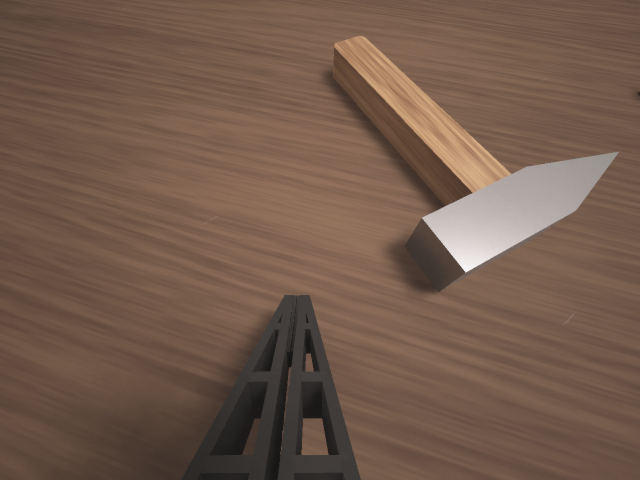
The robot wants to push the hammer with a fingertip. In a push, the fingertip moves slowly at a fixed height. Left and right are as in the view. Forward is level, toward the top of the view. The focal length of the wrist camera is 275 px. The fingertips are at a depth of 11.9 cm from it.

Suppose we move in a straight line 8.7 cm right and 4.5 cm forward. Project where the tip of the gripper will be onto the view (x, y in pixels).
[472, 214]

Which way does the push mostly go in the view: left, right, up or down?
right

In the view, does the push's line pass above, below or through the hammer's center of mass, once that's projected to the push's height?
Through it

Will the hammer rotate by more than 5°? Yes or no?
No

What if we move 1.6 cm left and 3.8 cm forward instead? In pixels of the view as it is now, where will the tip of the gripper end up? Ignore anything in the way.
[268, 225]

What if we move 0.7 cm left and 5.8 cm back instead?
[269, 470]
